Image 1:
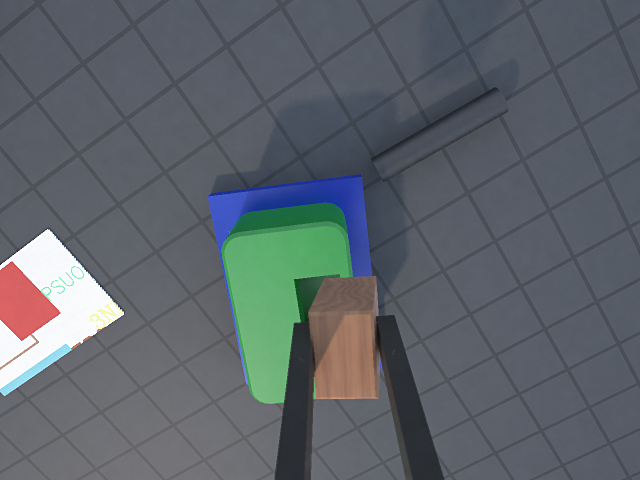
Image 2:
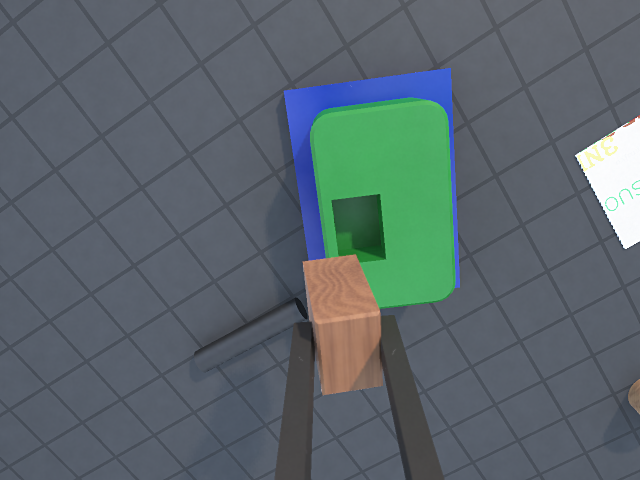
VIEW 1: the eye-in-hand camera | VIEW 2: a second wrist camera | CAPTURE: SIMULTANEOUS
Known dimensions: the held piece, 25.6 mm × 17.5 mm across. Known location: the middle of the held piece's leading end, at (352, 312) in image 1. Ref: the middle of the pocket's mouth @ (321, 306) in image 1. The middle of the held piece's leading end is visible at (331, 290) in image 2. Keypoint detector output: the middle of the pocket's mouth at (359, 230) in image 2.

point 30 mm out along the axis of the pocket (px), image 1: (320, 344)
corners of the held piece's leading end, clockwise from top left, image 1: (327, 279), (374, 277), (378, 344), (332, 345)
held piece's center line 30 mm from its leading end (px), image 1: (345, 349)
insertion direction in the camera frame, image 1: [0.01, -0.31, 0.95]
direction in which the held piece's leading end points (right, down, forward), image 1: [0.14, -0.20, 0.97]
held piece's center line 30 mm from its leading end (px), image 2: (347, 344)
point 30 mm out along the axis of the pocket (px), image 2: (365, 257)
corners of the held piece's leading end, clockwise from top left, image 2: (305, 262), (353, 255), (356, 316), (311, 323)
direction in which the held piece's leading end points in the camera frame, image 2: [-0.12, -0.42, 0.90]
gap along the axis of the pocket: 29.5 mm
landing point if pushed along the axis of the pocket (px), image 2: (330, 259)
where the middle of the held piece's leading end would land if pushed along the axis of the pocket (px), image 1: (348, 279)
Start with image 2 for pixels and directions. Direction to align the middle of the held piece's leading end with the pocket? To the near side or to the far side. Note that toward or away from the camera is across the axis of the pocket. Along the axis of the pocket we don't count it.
near side
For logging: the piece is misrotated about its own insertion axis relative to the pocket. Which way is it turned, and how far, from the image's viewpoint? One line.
clockwise 2 degrees
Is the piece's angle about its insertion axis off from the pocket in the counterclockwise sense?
No.
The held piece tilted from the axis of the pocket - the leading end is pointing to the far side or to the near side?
near side
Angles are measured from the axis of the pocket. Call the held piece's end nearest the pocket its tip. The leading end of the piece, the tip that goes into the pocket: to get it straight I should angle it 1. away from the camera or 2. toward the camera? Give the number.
1
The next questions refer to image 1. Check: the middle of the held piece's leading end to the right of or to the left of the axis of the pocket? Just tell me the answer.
right
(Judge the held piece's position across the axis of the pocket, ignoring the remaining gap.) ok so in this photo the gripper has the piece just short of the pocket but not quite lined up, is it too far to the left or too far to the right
too far to the right
